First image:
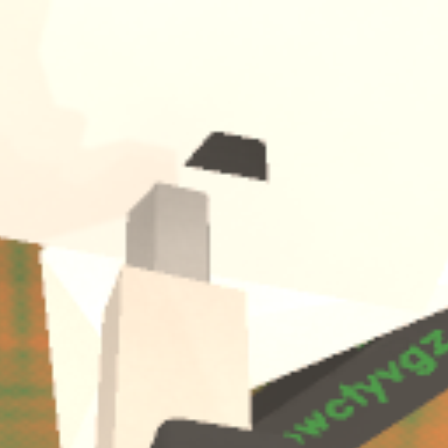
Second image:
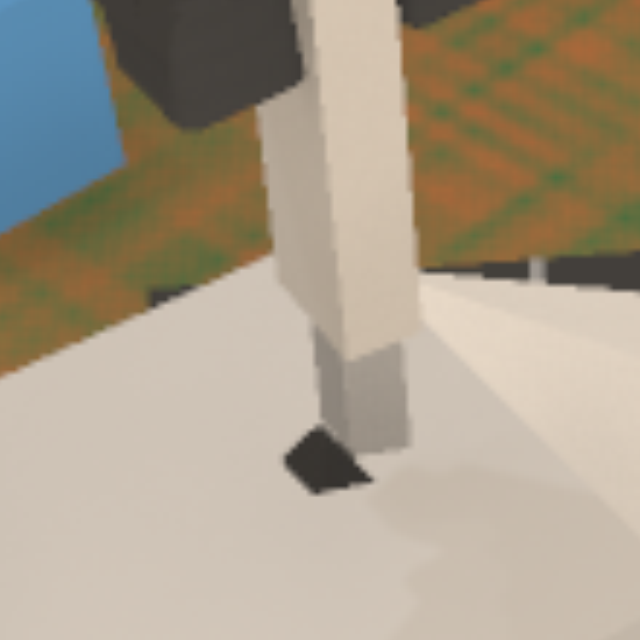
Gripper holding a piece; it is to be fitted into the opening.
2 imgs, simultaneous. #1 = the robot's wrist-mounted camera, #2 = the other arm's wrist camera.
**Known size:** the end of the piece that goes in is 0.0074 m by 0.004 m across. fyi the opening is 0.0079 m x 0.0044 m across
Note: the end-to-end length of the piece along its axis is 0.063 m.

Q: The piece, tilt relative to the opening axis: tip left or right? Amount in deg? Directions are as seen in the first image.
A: right, 1°
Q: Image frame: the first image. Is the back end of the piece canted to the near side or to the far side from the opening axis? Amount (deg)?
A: far side, 3°
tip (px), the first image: (175, 203)
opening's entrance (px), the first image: (232, 154)
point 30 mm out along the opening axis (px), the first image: (243, 402)
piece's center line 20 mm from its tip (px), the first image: (173, 379)
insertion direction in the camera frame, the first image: [-0.02, -0.59, 0.81]
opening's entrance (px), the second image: (321, 464)
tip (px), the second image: (361, 430)
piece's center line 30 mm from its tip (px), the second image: (328, 96)
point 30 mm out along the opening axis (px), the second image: (268, 152)
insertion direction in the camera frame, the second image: [-0.03, 0.70, 0.71]
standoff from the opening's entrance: 7 mm
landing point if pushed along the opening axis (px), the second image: (371, 493)
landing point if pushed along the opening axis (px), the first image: (175, 155)
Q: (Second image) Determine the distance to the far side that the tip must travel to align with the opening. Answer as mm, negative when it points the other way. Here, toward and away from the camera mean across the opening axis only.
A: 4
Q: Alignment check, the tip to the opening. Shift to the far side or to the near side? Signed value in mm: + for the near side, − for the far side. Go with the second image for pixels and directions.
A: -4
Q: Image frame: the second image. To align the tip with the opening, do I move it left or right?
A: left
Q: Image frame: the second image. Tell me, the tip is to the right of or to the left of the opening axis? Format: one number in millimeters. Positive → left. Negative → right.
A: -3
